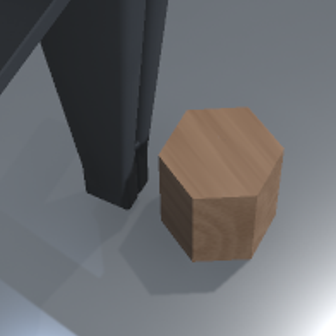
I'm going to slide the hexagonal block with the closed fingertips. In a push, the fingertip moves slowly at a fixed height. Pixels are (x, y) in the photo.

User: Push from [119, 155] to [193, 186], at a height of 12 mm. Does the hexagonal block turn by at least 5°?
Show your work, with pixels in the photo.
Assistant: In the photo, it goes mostly right.
The center of mass is at [219, 186]. Projected to the push's height, it's at [219, 197].
The push's line passes through the center of mass.
Pushing right, through the center of mass, slides it with almost no turn.
Answer: No
